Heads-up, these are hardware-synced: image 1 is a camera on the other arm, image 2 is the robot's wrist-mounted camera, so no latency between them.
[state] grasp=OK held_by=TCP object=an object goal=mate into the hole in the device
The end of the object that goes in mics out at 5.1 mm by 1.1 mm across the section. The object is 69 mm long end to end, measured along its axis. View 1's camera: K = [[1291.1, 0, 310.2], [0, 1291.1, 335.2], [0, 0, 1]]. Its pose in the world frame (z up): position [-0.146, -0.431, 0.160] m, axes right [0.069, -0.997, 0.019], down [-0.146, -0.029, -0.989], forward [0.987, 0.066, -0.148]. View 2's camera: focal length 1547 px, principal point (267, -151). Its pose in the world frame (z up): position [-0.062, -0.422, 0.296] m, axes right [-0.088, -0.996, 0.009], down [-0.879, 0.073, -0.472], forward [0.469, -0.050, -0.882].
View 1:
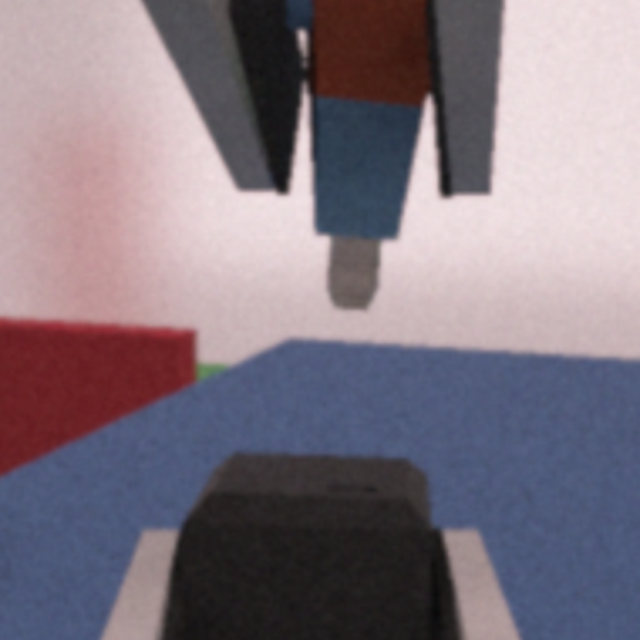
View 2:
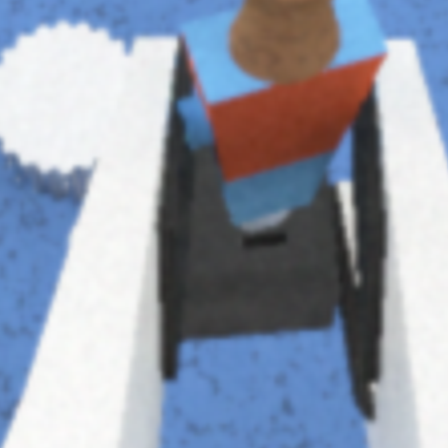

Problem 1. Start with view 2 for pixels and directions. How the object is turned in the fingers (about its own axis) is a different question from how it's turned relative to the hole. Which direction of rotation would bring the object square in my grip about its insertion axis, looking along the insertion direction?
Clockwise

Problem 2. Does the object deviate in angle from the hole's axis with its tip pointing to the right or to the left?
left

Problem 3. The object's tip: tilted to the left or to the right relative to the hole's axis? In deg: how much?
left, 2 deg

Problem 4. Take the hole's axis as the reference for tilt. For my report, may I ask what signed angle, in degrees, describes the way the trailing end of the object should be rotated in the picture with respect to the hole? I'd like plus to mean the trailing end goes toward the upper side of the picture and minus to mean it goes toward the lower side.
-6°

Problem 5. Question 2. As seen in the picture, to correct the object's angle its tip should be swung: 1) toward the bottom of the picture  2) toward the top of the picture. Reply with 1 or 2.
2

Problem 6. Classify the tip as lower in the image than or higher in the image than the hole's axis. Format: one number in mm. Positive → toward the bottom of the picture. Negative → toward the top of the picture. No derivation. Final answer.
3

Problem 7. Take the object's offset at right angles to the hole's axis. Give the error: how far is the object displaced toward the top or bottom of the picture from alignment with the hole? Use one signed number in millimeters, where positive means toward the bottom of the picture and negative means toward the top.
+3 mm

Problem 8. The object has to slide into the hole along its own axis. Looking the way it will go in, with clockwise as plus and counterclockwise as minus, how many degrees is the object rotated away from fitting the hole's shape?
-14°

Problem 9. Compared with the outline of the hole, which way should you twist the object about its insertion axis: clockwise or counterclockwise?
Twist it clockwise.
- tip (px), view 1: (350, 309)
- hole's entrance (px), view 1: (352, 488)
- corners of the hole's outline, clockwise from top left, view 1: (326, 486), (378, 487), (378, 491), (325, 489)
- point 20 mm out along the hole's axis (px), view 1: (357, 289)
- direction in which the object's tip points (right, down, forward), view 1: [-0.07, 1.00, 0.03]
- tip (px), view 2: (263, 224)
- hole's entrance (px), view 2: (264, 240)
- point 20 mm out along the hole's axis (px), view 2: (265, 186)
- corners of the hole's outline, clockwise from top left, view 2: (239, 236), (287, 232), (288, 244), (240, 248)
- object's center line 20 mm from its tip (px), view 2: (273, 138)
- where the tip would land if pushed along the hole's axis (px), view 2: (262, 270)
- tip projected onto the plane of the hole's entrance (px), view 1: (345, 496)

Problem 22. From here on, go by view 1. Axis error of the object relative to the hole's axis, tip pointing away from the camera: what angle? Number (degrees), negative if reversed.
-6

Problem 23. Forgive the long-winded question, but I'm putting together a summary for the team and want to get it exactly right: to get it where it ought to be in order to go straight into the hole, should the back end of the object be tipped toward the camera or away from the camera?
Toward
